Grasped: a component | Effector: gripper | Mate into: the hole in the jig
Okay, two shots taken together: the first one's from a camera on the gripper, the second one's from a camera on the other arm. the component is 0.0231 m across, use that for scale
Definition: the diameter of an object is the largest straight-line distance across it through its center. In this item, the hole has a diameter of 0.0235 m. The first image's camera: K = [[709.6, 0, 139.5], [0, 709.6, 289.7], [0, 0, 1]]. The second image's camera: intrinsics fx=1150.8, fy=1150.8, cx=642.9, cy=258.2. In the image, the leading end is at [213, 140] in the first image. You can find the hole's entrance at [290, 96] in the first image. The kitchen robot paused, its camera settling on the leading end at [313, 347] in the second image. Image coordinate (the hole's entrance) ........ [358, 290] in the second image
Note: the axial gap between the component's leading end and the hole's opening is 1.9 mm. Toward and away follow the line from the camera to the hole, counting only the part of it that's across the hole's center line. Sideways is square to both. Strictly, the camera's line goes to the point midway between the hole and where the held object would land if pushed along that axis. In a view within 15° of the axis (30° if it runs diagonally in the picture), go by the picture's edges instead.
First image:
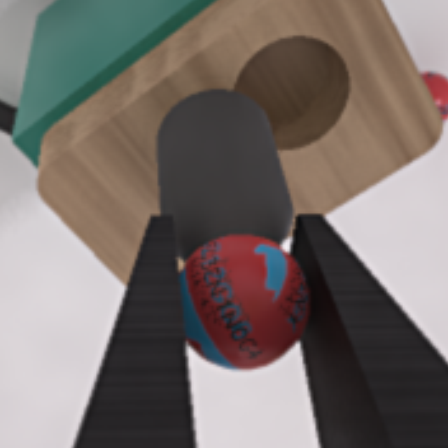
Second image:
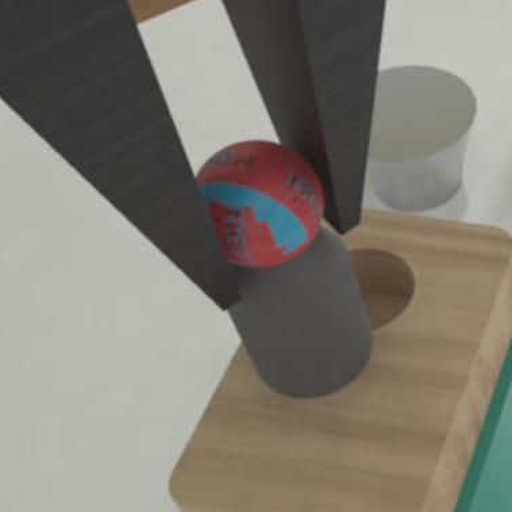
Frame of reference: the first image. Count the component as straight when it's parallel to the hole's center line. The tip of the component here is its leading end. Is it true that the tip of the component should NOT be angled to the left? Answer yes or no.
no
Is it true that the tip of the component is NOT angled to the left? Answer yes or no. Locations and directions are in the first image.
yes
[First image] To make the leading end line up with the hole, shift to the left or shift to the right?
Right
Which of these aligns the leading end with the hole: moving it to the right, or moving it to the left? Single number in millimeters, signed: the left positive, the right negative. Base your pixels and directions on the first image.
-17
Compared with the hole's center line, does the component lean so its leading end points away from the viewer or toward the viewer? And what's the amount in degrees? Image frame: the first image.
Toward, 5 degrees
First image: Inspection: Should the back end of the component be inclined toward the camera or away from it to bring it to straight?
The back end should be inclined 5° toward the camera.
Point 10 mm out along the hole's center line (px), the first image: [303, 115]
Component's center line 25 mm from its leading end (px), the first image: [225, 216]
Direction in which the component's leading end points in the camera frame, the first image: [-0.01, -0.68, 0.73]
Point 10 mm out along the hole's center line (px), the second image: [348, 258]
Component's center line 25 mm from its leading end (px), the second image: [286, 277]
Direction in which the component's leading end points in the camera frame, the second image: [-0.04, 0.57, 0.82]
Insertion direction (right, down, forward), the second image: [0.01, 0.66, 0.75]
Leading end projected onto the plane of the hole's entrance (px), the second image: [316, 353]
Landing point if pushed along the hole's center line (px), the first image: [212, 136]
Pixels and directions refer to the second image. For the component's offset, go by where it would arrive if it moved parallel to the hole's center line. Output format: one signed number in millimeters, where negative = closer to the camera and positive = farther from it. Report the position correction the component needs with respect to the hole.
13
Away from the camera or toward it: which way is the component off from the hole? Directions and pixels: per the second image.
toward
